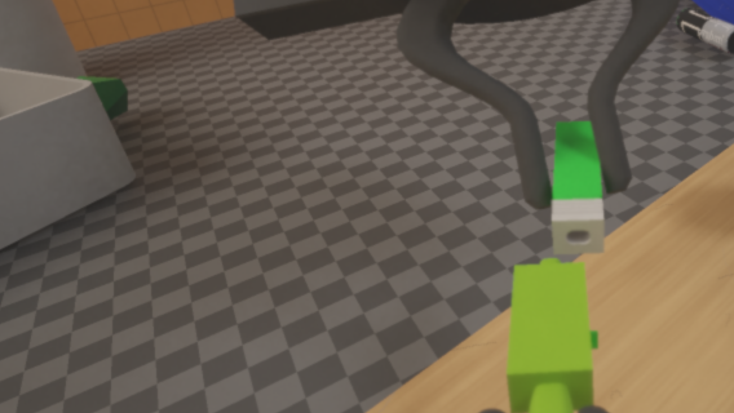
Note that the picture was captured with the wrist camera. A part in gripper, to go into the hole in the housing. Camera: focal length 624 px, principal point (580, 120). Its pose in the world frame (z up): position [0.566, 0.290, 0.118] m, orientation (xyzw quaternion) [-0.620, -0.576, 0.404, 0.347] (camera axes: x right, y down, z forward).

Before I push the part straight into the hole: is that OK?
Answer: No. Shift the part 4.8 mm right and 5.7 mm closer to the camera. Then guide it straight in.

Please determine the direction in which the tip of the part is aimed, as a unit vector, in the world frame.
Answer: [-1.00, -0.03, 0.02]

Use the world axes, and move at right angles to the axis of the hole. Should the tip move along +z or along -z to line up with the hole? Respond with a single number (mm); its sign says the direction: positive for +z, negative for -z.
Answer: 5.0

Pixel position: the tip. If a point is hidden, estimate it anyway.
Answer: (550, 263)

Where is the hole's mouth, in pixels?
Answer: (578, 237)

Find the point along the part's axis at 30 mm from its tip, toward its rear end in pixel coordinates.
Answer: (551, 407)

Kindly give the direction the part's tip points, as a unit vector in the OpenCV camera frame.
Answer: [-0.05, -0.44, 0.89]

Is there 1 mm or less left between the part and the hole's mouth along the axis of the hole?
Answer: Yes

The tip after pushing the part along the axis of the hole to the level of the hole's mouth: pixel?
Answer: (550, 262)

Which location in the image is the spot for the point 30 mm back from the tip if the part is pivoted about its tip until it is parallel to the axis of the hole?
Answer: (544, 411)
